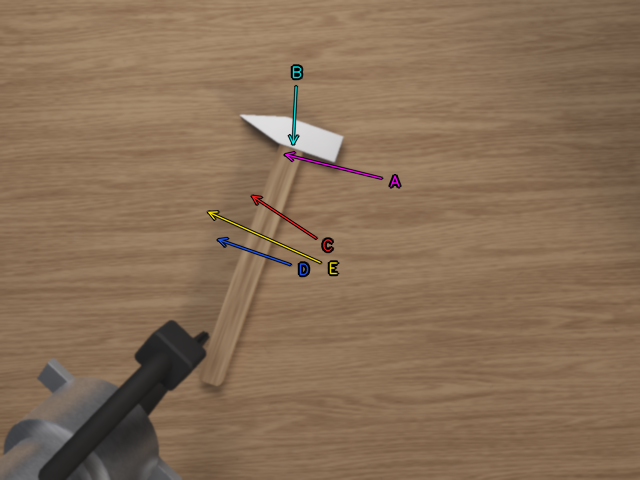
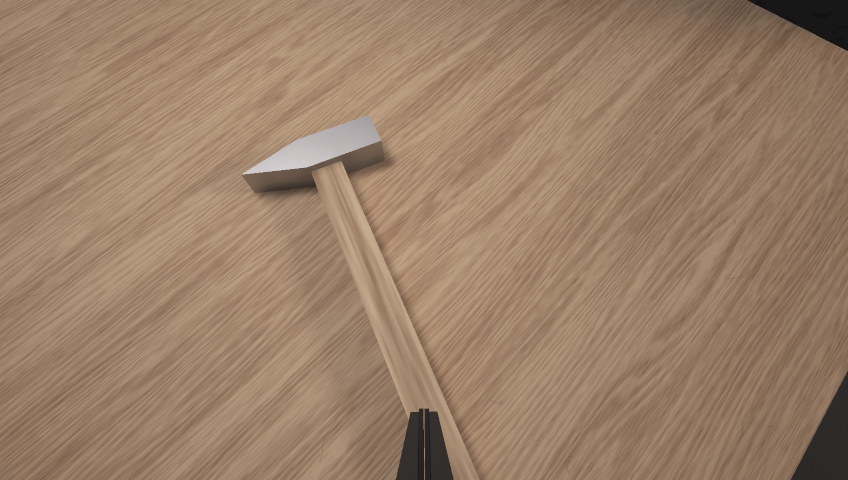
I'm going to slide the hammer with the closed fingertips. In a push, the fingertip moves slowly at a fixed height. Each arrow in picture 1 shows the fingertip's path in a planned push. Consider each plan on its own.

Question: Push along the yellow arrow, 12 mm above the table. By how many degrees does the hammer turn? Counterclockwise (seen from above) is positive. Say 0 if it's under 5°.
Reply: -37

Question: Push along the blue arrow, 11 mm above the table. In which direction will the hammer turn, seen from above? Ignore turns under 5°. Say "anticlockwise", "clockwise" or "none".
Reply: clockwise

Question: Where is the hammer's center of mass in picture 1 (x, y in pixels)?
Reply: (292, 154)
